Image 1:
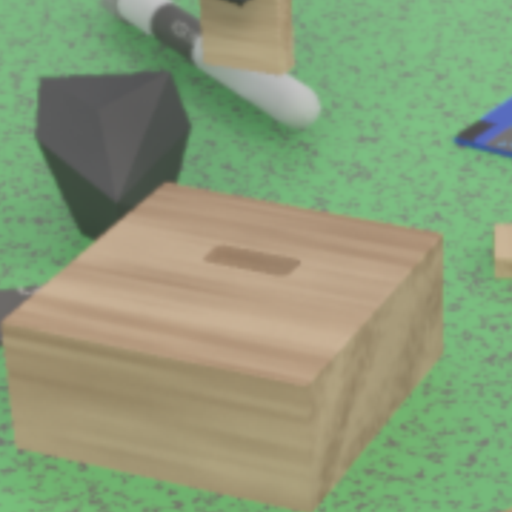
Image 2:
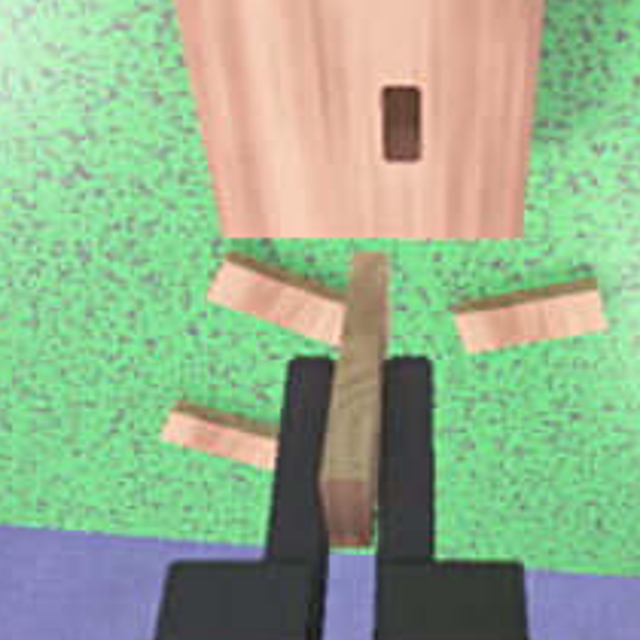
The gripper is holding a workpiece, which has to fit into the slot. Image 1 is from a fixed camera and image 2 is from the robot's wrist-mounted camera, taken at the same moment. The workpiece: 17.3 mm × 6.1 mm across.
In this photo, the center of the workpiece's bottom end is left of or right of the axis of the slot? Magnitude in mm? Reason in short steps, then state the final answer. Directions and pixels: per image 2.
Tip at (372, 288), slot at (401, 125)
Gap along the axis ≈ 44.7 mm
Pushed straight in, it lands at (385, 137)
Its miss has a component of 15.0 px left
Scale that way ≈ 4.78 px/mm
Offset = 15.0 / 4.78 = 3.1 mm
Final answer: 3.1 mm left
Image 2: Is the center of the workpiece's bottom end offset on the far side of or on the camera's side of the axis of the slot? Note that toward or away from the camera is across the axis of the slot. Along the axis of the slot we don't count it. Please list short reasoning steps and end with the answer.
Image 2: tip at (372, 288), slot at (401, 125)
Image 1: tip at (248, 63), slot at (251, 260)
Let g be the gap along the axis, d the offset away from image 2's camera, and s the offset to the right in image 2
s ≈ -3.1 mm
In image 2 it looks 28.0 mm out along the axis: 0.56 g + 0.83 d + 0.01 s = 28.0
In image 1 it looks 37.9 mm out along the axis: 0.89 g - 0.24 d + 0.38 s = 37.9
Solving: g = 44.9 mm, d = 3.5 mm
Final answer: far side
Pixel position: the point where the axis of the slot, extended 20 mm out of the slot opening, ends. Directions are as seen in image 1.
(247, 171)
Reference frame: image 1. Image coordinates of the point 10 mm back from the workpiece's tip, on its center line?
(245, 14)
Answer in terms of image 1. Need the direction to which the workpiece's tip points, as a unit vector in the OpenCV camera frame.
[-0.01, 0.82, 0.58]
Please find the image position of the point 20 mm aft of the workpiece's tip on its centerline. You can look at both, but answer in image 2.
(362, 381)
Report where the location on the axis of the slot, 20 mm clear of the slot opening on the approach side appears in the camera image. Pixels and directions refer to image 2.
(397, 185)
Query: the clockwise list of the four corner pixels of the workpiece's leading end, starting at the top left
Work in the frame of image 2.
(351, 251), (388, 251), (391, 323), (357, 323)
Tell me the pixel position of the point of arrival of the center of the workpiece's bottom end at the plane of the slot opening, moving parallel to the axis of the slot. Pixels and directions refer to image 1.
(258, 270)
